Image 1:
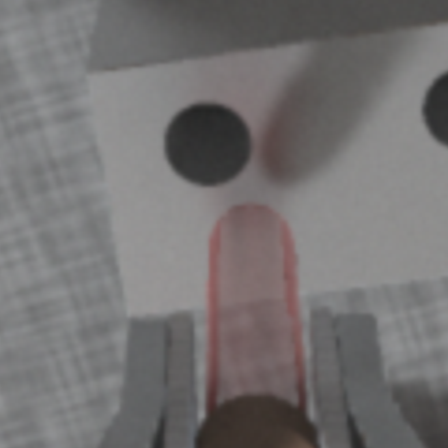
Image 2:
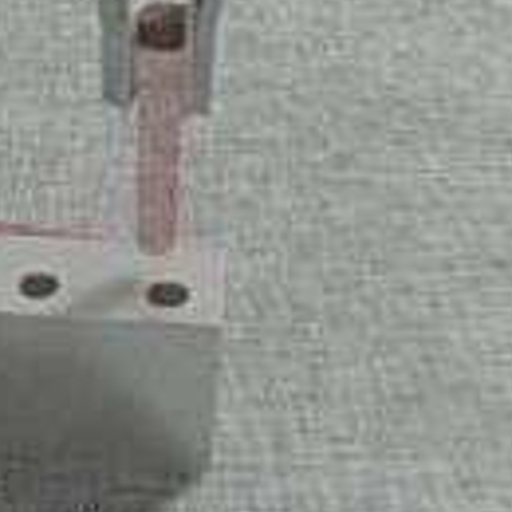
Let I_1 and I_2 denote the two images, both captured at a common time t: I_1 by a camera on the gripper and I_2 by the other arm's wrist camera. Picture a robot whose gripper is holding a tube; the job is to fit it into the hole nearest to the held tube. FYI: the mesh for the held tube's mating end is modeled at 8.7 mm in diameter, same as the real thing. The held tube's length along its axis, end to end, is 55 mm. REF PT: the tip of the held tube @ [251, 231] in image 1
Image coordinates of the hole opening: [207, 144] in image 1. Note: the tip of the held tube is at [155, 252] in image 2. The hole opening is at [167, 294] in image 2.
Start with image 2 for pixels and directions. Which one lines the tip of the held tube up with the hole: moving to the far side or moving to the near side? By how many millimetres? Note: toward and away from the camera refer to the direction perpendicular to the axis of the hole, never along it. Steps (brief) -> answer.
Image 2: tip at [155, 252], hole at [167, 294]
Image 1: tip at [251, 231], hole at [207, 144]
Let g be the gap along the axis, d the offset away from image 2's camera, and s the offset to the right in image 2
s ≈ -2.8 mm
In image 2 it looks 8.7 mm out along the axis: 0.79 g + 0.61 d = 8.7
In image 1 it looks 8.9 mm out along the axis: 0.32 g + 0.93 d + 0.2 s = 8.9
Solving: g = 4.3 mm, d = 8.7 mm
Answer: Near side, 8.7 mm
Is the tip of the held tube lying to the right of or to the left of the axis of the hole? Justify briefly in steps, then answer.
Tip at [155, 252], hole at [167, 294]
Gap along the axis ≈ 4.3 mm
Pushed straight in, it lands at [154, 268]
Its miss has a component of 13.4 px left
Scale that way ≈ 4.77 px/mm
Offset = 13.4 / 4.77 = 2.8 mm
Answer: Left
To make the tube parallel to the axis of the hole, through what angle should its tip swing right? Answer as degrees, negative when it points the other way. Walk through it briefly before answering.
Tip at [155, 252]
50 mm back along its center line: [163, 36]
If it were straight, that would be at [161, 36]
The difference has a component of 2.3 px right
At about 5.36 px/mm, that's 2.3 / 5.36 = 0.4 mm
Its rear end leans asin(0.4 / 50) = 0° that way
Answer: 0
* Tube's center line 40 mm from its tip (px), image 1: [256, 401]
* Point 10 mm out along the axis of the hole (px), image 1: [207, 176]
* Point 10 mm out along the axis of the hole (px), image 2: [168, 255]
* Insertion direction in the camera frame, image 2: [0.03, 0.79, 0.61]
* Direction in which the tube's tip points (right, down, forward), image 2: [0.02, 0.79, 0.61]
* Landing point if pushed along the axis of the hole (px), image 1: [250, 216]
